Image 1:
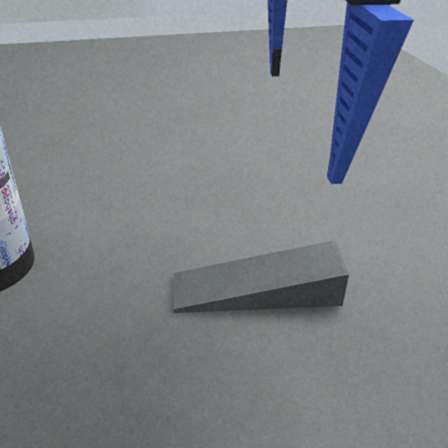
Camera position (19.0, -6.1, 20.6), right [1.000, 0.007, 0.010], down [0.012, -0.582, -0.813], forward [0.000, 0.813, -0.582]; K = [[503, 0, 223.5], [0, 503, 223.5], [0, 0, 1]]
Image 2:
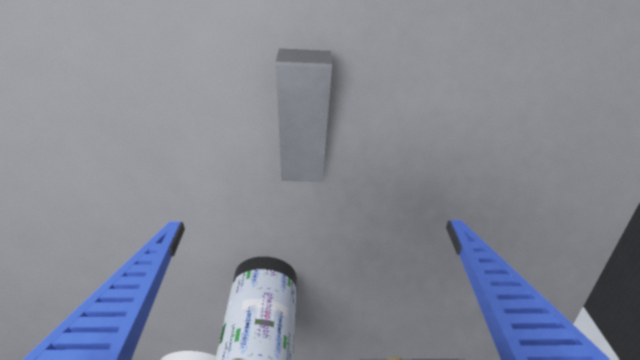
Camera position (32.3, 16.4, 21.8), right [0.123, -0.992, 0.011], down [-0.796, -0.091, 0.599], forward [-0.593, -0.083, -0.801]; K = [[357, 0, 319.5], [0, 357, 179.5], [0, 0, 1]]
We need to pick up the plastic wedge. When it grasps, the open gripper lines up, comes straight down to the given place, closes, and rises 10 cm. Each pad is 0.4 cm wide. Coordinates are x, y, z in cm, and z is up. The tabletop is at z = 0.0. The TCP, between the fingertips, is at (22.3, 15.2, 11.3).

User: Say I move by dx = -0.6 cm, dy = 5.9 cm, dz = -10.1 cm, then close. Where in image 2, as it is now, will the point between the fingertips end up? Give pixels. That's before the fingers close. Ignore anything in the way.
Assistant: (221, 111)

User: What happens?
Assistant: A finger hits the plastic wedge on the way in.

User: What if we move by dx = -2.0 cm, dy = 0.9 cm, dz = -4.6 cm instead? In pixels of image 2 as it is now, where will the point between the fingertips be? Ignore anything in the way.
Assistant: (294, 190)

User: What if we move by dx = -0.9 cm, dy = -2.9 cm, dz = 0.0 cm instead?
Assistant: (380, 245)
